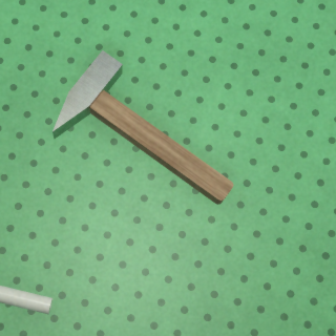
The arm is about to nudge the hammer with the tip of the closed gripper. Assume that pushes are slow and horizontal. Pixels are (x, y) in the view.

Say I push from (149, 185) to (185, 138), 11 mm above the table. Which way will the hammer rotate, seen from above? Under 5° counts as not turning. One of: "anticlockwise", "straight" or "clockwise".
anticlockwise
